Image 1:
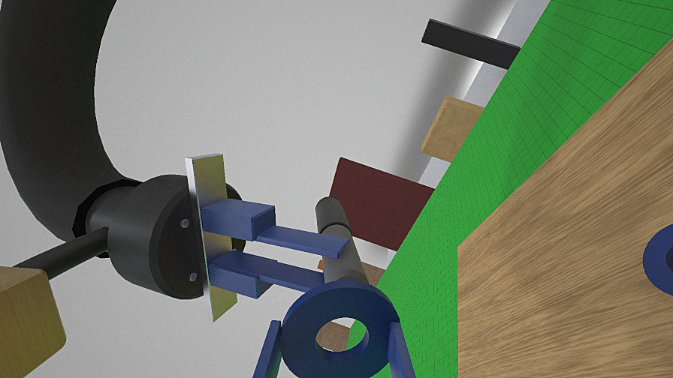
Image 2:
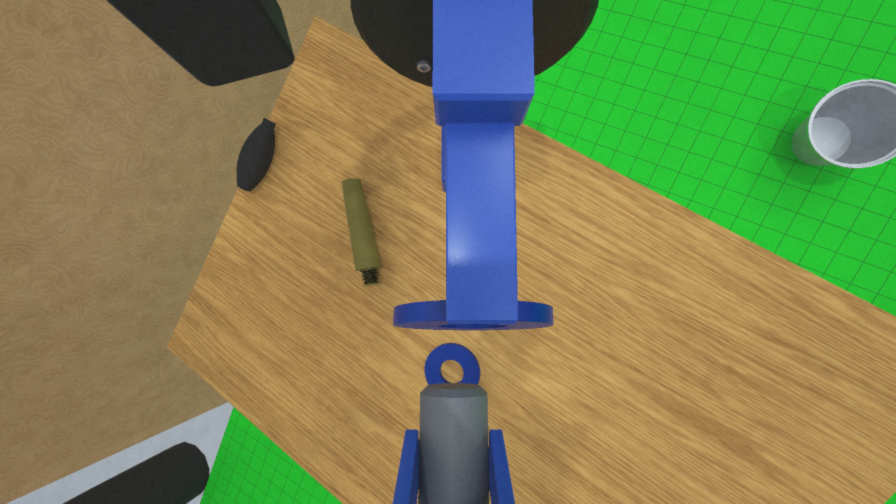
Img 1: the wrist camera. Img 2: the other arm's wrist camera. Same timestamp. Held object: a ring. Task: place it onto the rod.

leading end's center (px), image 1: (340, 330)
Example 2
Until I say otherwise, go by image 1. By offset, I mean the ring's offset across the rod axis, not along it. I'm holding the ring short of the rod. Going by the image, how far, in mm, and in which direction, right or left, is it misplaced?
6.4 mm, left
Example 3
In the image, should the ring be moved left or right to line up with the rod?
Right
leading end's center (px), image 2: (472, 326)
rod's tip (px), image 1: (348, 291)
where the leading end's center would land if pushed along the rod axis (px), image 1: (336, 302)
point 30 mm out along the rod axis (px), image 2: (453, 287)
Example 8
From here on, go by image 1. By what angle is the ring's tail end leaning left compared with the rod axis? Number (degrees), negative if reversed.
-1
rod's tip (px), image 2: (453, 385)
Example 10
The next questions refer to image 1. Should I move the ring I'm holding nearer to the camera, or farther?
I should move it nearer.
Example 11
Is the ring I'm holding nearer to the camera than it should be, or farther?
It's farther than it should be.
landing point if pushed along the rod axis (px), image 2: (473, 388)
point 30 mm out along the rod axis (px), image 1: (360, 343)
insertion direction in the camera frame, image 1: [-0.12, -0.29, 0.95]
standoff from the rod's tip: 17.5 mm
